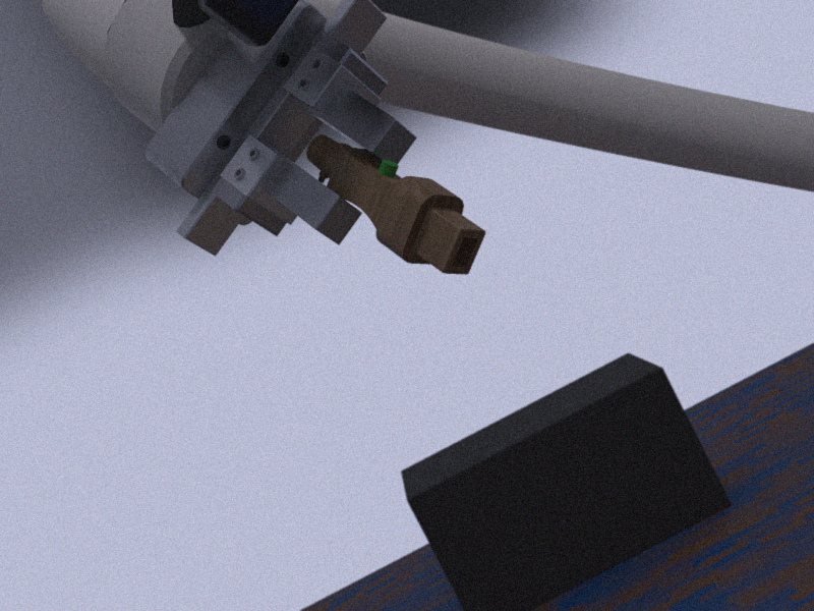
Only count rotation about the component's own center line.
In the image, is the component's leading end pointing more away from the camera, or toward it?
toward
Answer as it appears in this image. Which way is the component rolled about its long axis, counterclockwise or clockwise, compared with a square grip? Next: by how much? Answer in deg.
21 degrees counterclockwise
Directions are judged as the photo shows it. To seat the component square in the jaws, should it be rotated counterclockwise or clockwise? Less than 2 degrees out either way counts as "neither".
clockwise
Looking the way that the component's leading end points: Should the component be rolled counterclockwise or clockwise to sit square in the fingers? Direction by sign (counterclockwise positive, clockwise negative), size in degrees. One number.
21
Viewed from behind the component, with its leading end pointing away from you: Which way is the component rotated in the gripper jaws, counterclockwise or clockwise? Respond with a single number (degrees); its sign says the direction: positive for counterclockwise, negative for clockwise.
-21
